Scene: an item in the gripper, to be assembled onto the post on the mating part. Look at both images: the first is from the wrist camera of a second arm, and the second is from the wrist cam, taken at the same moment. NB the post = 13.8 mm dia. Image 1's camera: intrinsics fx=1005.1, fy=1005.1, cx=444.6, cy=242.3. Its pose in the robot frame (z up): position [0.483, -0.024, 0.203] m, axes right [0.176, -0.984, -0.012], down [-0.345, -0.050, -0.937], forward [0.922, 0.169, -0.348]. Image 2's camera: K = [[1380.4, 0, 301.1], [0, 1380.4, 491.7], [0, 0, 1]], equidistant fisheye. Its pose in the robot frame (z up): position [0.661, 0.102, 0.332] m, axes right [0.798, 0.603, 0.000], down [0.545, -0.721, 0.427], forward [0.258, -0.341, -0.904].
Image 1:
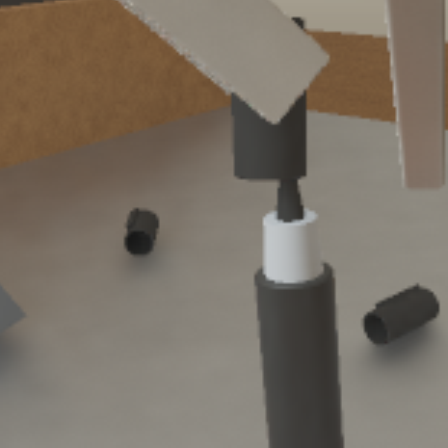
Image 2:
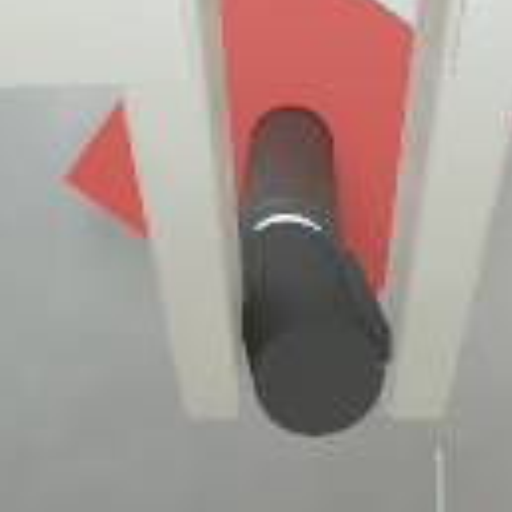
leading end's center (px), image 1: [270, 176]
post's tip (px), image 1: [287, 179]
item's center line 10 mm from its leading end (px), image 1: [269, 132]
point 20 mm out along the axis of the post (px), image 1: [281, 94]
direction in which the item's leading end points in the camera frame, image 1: [-0.02, 0.98, 0.19]
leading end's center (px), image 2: [284, 272]
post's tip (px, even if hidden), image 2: [285, 296]
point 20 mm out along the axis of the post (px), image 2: [283, 339]
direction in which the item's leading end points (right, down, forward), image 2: [-0.13, -0.51, 0.85]
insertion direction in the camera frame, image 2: [0.00, -0.43, 0.90]
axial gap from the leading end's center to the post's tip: 1 mm
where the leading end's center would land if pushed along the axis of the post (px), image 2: [284, 269]
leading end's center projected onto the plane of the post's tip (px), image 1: [270, 182]

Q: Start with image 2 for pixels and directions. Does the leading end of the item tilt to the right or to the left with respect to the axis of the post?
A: left

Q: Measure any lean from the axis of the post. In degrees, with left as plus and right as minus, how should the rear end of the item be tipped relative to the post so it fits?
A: +7.9°

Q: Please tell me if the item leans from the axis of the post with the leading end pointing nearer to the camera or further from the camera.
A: nearer

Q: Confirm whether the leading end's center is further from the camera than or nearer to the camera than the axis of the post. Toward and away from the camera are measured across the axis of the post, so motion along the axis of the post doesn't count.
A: nearer

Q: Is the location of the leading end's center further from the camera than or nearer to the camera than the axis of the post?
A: nearer

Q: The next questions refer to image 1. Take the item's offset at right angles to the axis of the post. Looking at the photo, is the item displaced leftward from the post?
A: Yes

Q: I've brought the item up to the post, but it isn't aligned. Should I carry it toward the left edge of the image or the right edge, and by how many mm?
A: The right edge, 4 mm
